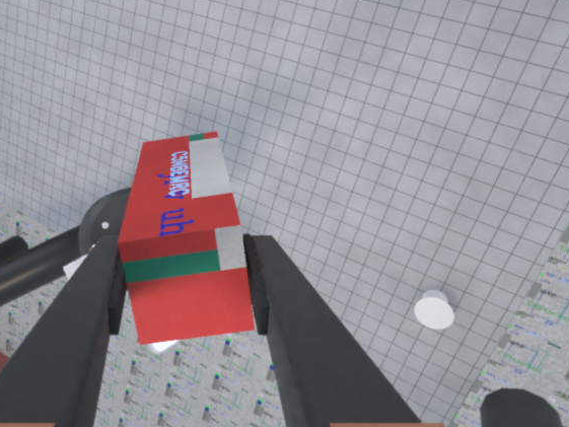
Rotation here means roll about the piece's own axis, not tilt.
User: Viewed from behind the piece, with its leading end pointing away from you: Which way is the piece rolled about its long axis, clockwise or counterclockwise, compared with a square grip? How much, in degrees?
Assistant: 9° counterclockwise
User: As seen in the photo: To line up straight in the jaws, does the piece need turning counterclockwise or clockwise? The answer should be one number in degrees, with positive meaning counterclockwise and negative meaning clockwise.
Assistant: -9
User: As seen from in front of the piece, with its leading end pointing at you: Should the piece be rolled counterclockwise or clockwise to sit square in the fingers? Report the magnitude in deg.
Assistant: 9° counterclockwise
